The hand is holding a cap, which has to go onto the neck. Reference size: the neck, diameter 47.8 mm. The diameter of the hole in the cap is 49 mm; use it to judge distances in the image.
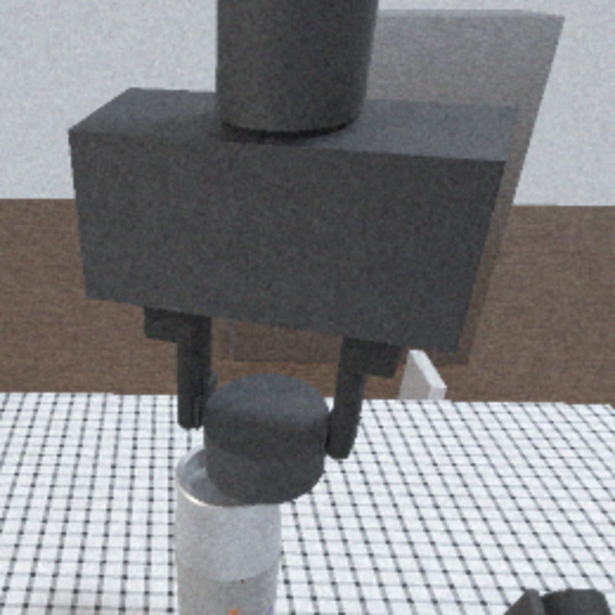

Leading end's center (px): [264, 460]
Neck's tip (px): [228, 471]
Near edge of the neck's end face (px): [226, 506]
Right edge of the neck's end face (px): [280, 472]
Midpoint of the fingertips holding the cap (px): [265, 427]
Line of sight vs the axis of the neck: 48°
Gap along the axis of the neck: 7.2 mm
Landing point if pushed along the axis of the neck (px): [263, 473]
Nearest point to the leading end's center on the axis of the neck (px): [228, 458]

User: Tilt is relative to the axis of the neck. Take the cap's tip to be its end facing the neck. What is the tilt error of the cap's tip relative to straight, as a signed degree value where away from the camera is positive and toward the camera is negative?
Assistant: +5°

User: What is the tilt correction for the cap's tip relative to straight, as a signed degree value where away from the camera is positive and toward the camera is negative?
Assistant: -5°

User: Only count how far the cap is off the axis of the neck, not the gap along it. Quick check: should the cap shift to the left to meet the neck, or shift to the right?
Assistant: It should shift to the left.

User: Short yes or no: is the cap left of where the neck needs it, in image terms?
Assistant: No
